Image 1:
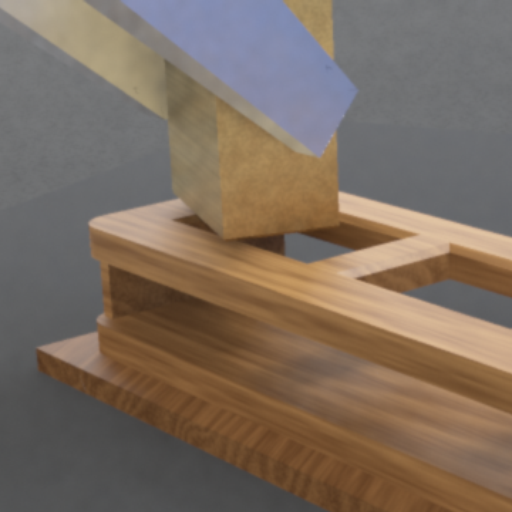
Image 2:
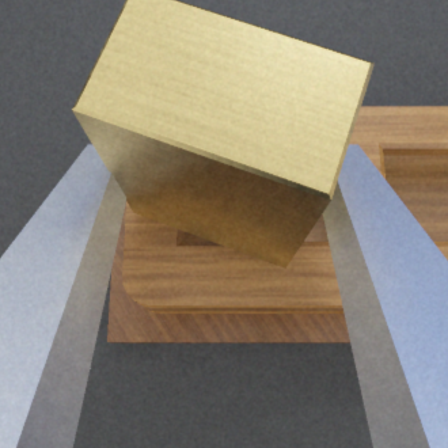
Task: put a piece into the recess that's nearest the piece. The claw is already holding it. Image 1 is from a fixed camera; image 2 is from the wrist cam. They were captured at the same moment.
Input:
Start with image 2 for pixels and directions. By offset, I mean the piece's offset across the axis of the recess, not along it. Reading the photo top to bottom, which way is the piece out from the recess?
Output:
Toward the bottom

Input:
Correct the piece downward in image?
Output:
No

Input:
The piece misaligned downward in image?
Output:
Yes

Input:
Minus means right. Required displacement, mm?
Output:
-10 mm

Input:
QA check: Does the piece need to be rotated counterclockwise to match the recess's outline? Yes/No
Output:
Yes

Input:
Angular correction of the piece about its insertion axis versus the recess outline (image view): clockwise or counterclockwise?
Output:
counterclockwise

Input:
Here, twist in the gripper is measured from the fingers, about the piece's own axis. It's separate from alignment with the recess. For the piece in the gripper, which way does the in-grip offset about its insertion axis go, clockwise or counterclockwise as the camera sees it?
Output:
clockwise

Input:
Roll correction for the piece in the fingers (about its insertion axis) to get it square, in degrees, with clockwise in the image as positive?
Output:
-20.2°
